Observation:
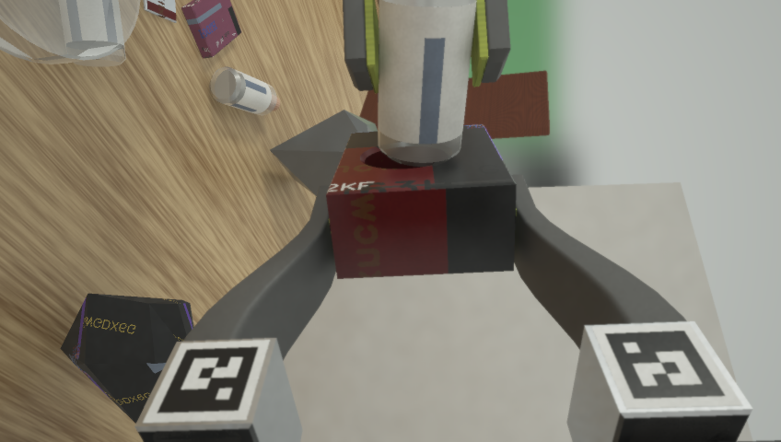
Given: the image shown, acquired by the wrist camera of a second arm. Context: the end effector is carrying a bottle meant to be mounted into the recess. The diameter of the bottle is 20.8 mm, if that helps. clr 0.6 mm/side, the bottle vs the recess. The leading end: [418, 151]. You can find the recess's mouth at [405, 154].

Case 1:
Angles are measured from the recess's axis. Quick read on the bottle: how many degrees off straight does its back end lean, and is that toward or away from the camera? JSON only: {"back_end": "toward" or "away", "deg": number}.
{"back_end": "toward", "deg": 8}
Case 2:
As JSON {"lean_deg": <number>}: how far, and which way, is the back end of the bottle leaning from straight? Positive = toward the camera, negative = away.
{"lean_deg": 8}
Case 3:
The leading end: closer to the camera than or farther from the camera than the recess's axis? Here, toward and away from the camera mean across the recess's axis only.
Closer
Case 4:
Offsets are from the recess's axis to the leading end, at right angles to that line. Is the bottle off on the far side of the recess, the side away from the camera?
No
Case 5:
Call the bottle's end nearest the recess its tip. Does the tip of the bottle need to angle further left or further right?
Further right
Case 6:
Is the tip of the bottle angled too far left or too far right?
Too far left
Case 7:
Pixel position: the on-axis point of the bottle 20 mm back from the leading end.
[423, 72]
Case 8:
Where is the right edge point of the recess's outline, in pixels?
[447, 151]
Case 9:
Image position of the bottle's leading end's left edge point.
[385, 150]
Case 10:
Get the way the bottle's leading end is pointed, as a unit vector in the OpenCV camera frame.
[-0.02, 0.84, 0.54]
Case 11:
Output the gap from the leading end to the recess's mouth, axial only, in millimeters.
2
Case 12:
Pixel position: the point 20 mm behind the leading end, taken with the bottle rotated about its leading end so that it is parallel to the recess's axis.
[414, 70]
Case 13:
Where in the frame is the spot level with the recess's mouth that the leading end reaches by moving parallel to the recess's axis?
[419, 157]
